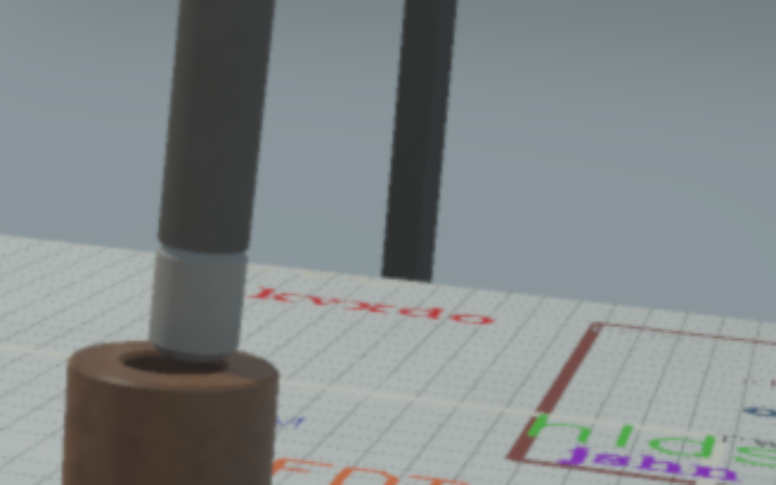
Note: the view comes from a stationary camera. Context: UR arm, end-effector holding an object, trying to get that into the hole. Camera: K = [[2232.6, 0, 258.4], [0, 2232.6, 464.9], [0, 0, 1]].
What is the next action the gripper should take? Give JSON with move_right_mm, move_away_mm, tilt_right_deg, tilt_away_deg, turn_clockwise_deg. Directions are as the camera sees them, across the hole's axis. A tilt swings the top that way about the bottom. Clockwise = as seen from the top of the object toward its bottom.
{"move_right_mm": -1.7, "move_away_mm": -3.5, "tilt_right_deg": -2, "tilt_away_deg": 4, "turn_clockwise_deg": 0}
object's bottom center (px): (192, 351)
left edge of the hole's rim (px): (122, 359)
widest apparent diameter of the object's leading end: 69 px
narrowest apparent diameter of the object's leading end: 19 px
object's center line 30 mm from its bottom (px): (224, 30)
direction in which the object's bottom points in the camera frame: [-0.11, 0.94, 0.32]
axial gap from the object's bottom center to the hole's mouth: 0 mm
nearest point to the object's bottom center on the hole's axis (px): (174, 358)
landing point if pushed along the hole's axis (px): (192, 355)
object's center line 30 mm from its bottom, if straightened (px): (213, 27)
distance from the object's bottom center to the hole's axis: 4 mm
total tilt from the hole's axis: 4°
